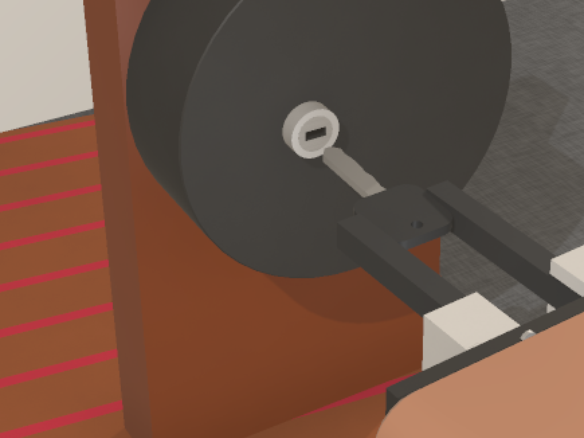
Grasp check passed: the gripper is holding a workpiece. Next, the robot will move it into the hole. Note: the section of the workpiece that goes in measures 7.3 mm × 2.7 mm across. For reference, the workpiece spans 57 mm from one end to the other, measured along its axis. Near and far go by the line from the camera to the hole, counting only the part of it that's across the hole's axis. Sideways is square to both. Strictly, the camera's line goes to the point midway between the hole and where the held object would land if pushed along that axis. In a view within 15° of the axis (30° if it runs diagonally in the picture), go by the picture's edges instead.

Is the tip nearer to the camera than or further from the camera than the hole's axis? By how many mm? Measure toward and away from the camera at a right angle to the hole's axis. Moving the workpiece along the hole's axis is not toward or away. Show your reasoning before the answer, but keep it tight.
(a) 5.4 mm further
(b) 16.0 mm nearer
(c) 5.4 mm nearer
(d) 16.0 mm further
Tip at [327, 150], hole at [315, 133]
Gap along the axis ≈ 4.1 mm
Pushed straight in, it lands at [321, 145]
Its miss has a component of 12.0 px further from the camera
Scale that way ≈ 2.24 px/mm
Offset = 12.0 / 2.24 = 5.4 mm
=> a

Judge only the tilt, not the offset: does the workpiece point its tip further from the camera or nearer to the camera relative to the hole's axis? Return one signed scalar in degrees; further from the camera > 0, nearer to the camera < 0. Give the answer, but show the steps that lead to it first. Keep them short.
Tip at [327, 150]
50 mm back along its center line: [413, 226]
If it were straight, that would be at [406, 220]
The difference has a component of 8.9 px further from the camera
At about 2.24 px/mm, that's 8.9 / 2.24 = 4.0 mm
Its back end leans asin(4.0 / 50) = 5° that way, so its tip points nearer to the camera
=> -5

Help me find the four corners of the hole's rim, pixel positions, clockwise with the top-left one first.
[305, 132], [325, 126], [325, 135], [305, 141]

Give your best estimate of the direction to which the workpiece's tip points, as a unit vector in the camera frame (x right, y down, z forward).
[-0.58, -0.45, 0.68]

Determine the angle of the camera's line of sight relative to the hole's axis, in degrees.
40°

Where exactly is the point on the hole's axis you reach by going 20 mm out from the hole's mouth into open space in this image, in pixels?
[345, 159]
